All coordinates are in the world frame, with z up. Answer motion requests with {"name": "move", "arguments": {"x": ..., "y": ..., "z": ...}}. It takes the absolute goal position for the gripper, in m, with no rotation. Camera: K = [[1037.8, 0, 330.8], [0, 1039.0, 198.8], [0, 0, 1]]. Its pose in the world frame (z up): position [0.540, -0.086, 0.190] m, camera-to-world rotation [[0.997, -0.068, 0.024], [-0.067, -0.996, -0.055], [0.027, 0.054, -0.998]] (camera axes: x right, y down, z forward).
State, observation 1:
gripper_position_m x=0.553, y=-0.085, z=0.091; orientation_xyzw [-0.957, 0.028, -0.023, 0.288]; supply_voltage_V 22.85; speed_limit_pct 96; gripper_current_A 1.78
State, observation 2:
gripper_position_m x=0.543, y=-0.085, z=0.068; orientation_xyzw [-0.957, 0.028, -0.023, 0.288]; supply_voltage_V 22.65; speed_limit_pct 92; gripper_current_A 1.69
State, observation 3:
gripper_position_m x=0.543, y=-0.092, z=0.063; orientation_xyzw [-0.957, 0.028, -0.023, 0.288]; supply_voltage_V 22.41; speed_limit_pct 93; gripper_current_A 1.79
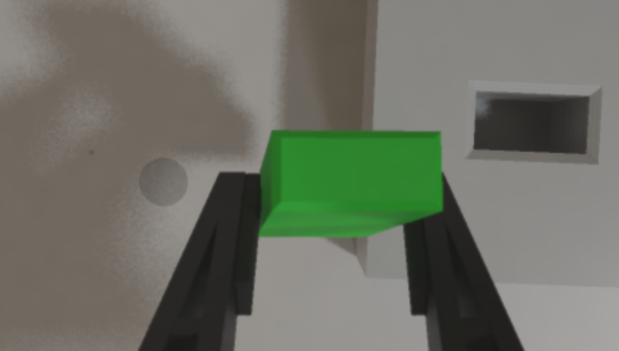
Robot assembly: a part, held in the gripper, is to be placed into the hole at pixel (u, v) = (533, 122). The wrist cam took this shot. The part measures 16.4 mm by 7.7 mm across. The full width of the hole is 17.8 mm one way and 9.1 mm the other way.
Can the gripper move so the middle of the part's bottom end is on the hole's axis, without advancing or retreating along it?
{"name": "move", "arguments": {"x": 0.578, "y": -0.081, "z": 0.063}}

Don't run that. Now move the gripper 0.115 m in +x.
{"name": "move", "arguments": {"x": 0.658, "y": -0.092, "z": 0.063}}
